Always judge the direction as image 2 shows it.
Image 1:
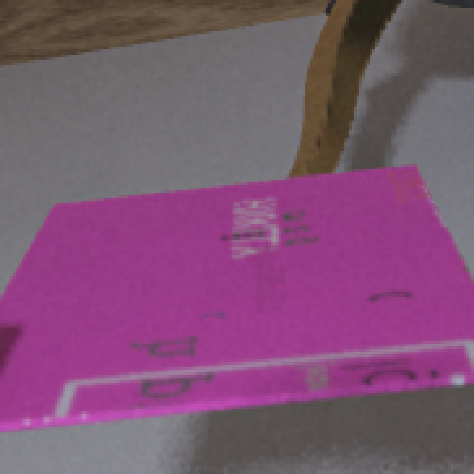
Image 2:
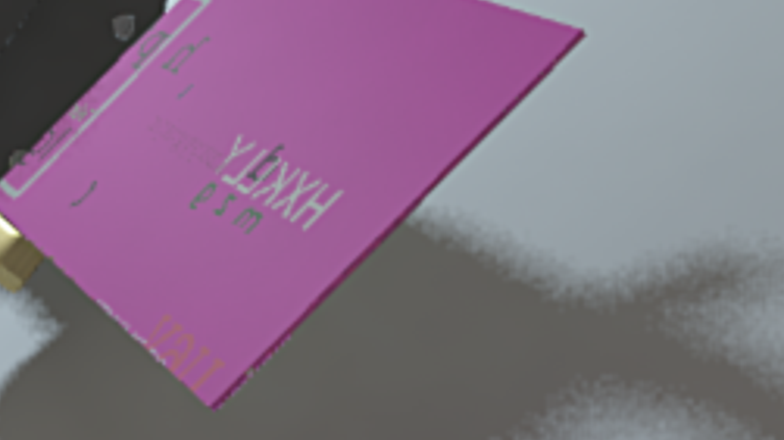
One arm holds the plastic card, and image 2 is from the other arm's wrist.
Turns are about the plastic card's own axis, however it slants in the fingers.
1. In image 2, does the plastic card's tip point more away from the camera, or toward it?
toward
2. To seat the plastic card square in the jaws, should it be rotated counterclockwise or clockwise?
counterclockwise
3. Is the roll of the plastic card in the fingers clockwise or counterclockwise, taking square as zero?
clockwise
